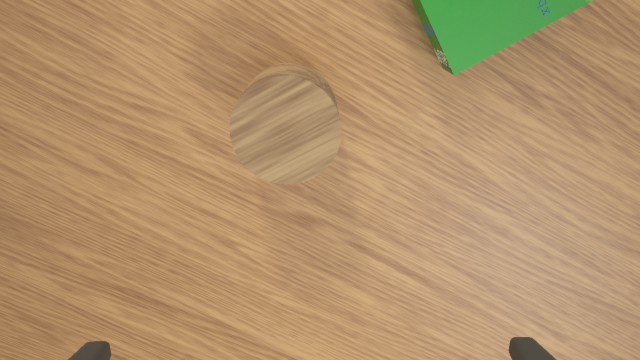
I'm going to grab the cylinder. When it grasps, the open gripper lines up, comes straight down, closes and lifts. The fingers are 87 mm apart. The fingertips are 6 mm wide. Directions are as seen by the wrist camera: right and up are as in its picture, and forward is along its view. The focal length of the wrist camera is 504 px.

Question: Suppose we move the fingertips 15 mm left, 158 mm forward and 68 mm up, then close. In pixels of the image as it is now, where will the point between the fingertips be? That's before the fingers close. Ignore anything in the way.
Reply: (288, 119)

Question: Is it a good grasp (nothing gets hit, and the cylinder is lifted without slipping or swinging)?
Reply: Yes

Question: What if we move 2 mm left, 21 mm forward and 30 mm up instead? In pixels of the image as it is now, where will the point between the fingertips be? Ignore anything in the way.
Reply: (304, 205)

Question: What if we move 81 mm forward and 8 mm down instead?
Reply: (315, 297)
